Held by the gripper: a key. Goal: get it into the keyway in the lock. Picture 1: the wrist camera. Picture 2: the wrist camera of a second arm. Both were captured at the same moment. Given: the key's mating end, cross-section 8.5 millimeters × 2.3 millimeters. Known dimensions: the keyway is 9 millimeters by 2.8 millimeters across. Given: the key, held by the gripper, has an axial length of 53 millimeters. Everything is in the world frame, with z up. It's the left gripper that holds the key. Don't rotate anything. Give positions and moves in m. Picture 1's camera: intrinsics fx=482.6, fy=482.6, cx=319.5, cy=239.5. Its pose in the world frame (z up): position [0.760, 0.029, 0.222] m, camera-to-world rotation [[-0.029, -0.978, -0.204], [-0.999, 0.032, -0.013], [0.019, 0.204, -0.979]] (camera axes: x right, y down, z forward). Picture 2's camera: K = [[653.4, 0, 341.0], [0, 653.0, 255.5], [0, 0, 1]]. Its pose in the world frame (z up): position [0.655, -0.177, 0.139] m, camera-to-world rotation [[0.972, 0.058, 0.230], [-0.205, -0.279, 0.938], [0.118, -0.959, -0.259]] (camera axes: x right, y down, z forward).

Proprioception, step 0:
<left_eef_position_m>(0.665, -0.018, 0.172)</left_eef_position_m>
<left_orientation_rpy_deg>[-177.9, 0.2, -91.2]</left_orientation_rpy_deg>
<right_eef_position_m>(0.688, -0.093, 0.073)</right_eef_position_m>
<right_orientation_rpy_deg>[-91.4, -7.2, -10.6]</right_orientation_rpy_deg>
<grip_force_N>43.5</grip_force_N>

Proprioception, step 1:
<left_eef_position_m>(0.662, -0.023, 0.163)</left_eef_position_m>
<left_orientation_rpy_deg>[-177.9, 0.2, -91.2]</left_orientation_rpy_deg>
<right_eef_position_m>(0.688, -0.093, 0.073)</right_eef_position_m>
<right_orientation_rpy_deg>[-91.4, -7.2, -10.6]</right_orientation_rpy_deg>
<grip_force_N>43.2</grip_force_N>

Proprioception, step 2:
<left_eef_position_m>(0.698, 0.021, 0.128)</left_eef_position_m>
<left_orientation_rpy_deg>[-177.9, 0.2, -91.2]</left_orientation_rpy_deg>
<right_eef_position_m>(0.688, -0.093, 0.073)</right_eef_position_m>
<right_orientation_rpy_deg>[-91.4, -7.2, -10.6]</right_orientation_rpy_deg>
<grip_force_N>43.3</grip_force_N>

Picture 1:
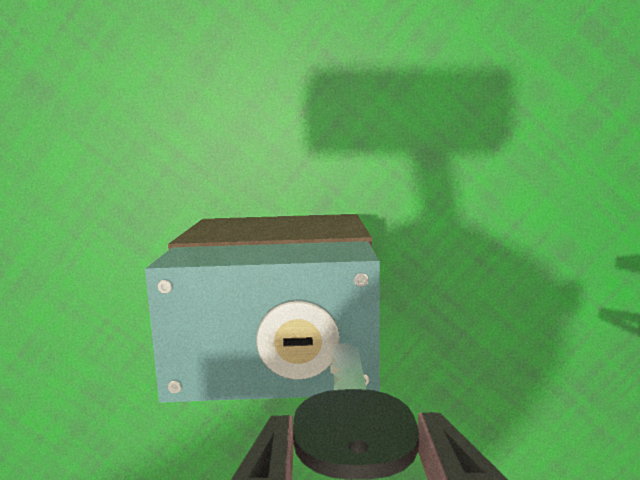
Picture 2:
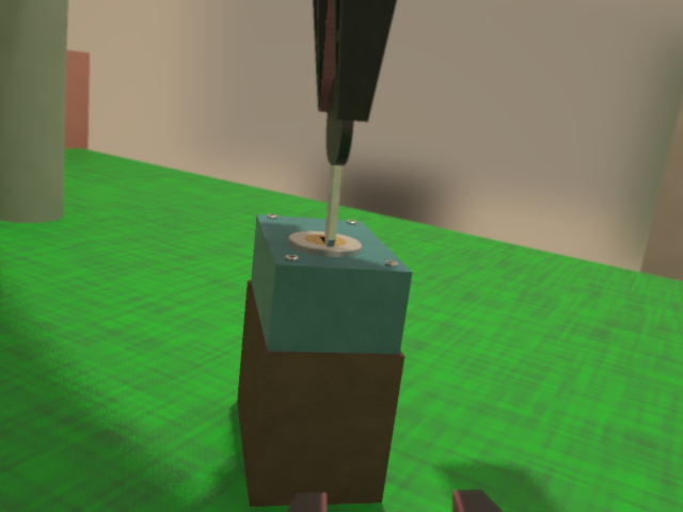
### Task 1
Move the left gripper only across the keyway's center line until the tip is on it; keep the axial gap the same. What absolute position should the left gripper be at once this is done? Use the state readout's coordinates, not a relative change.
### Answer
(0.699, 0.034, 0.128)
